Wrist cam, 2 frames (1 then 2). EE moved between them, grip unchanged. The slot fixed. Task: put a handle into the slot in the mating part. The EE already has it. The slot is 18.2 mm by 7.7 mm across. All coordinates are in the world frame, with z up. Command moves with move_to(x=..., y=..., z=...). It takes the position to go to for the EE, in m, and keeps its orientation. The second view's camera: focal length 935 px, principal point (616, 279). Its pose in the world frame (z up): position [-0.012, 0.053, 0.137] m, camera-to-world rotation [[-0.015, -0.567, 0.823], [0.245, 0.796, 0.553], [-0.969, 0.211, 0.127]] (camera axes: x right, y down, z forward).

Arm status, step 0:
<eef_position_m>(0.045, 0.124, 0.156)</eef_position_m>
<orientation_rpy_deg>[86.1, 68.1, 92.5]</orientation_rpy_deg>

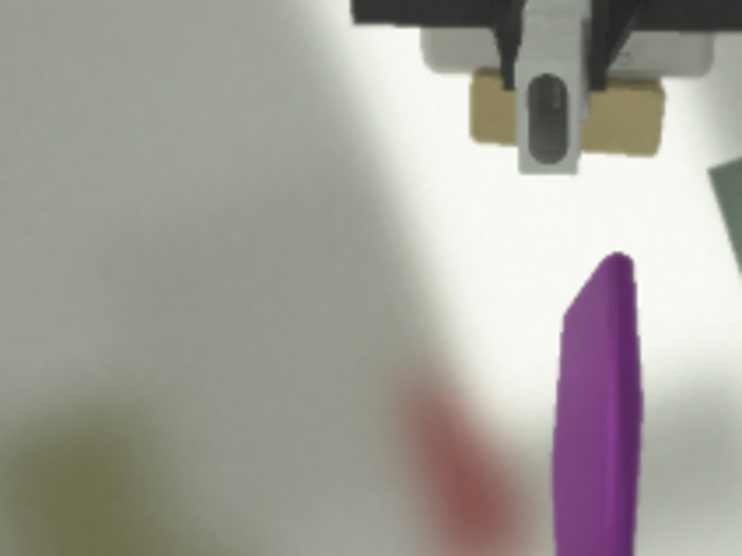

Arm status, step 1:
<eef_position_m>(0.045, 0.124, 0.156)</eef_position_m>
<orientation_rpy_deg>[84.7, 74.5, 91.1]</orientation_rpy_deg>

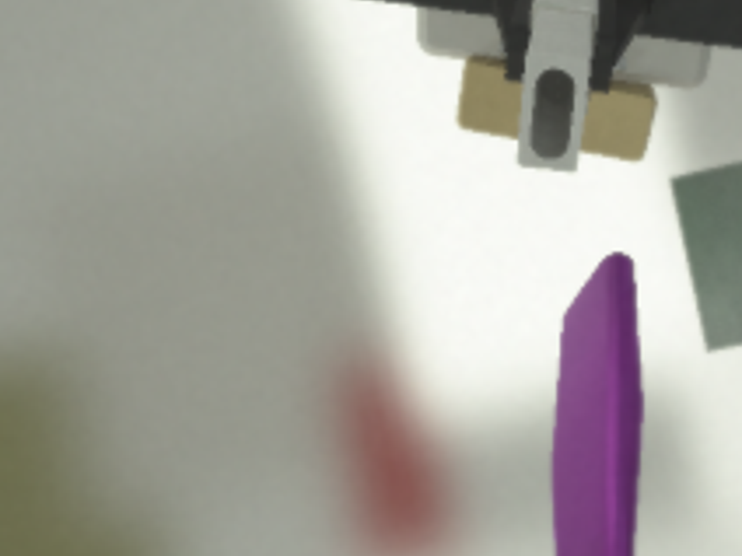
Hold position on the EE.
move_to(x=0.045, y=0.124, z=0.156)
